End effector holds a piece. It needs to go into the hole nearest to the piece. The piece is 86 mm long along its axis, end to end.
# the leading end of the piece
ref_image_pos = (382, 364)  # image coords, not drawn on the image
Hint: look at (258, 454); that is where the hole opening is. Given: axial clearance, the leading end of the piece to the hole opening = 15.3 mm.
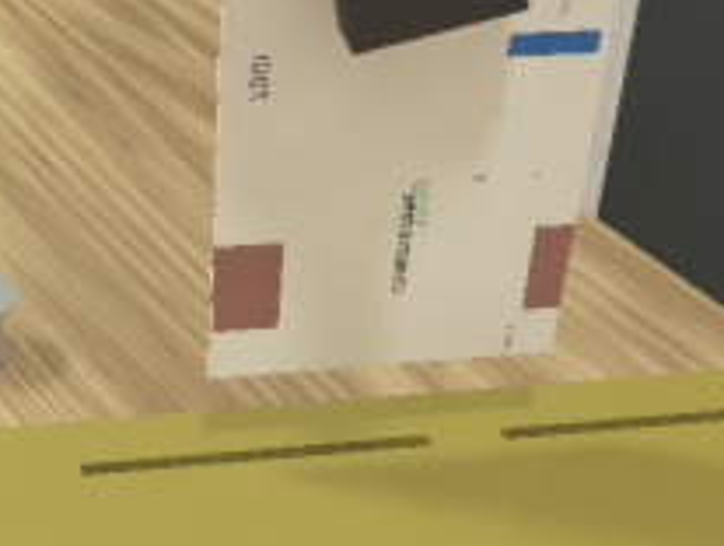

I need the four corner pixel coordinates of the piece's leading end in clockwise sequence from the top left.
(217, 375), (540, 350), (542, 353), (218, 378)
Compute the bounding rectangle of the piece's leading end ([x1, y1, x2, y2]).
[217, 350, 542, 378]
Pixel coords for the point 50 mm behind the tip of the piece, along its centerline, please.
(417, 58)
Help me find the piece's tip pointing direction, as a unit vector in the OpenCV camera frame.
[-0.04, 0.75, 0.66]
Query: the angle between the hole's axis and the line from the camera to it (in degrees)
52.0°
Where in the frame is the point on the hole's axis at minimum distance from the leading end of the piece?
(263, 375)
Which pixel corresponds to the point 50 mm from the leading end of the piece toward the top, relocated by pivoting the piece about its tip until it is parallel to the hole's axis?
(417, 58)
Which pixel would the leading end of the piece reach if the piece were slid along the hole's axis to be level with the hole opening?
(373, 443)
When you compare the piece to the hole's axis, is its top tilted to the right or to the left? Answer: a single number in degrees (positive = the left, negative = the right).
0.0
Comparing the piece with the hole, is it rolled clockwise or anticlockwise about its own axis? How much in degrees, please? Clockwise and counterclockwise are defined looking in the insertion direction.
0.0°
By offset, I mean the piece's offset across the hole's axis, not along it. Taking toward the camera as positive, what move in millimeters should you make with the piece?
5 mm
